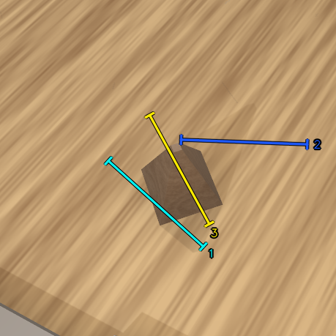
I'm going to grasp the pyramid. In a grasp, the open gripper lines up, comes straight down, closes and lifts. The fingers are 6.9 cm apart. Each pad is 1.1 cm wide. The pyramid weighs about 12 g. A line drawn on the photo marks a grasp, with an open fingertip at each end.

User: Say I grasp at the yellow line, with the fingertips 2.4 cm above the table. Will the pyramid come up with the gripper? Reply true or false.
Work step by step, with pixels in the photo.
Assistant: Open fingertips: (149, 115) and (209, 224)
Way in: clear.
The fingers overlap it by 1.7 cm from their tips.
Width at the pads: 1.8 cm
Once gripped, the pads press on it about 20° from head-on.
Weight: about 12 g
Center of mass: (180, 177), 0.1 cm horizontally from the middle of where it's gripped
The pads can hold that.
Answer: true
